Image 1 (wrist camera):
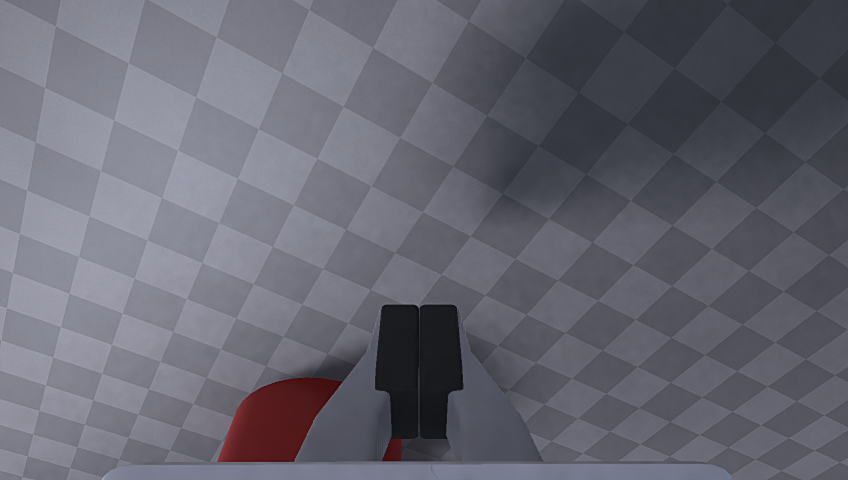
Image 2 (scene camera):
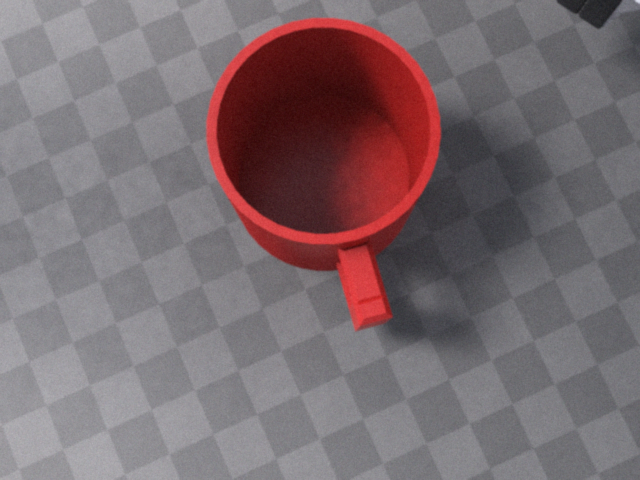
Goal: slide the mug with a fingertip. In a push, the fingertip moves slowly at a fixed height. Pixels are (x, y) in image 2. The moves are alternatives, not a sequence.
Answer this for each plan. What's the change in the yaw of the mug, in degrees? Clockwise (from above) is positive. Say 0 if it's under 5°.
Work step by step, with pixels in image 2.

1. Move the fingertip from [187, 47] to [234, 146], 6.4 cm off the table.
Center of mass: [327, 175]
Looking along the push, its line passes 2.9 cm right of the center of mass.
Pushing on the right turns it counterclockwise.
Answer: -20

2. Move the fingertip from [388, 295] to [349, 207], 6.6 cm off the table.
Center of mass: [327, 175]
Looking along the push, its line passes 0.1 cm left of the center of mass.
That leaves almost no lever to turn it.
Answer: 0
